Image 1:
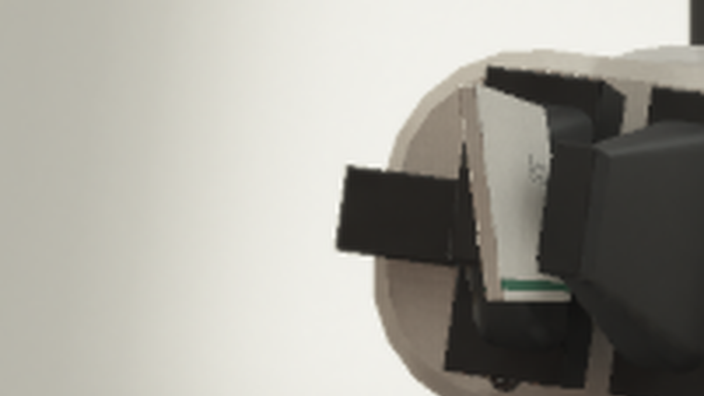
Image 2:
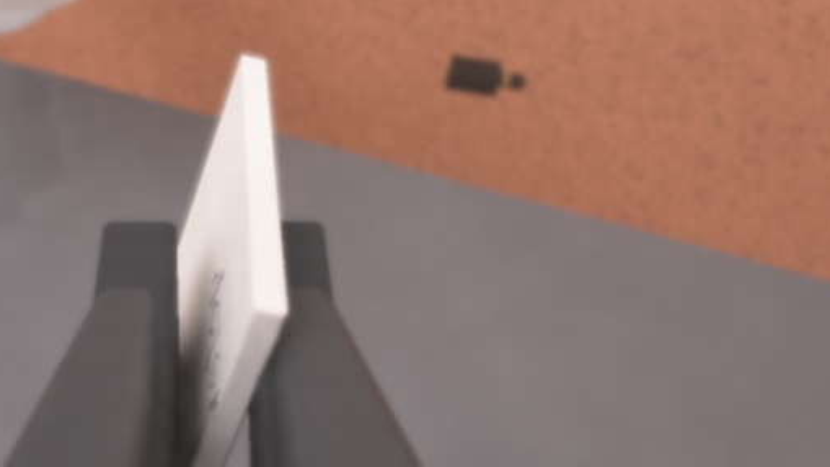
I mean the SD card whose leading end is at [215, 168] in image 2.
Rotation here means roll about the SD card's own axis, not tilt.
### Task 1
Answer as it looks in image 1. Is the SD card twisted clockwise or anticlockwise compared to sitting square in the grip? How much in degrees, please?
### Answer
Anticlockwise, 15°
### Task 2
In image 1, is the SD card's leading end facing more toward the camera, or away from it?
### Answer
Toward
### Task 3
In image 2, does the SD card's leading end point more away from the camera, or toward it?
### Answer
Away
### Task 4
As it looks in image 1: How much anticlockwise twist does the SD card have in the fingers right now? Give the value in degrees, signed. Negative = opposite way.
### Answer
15
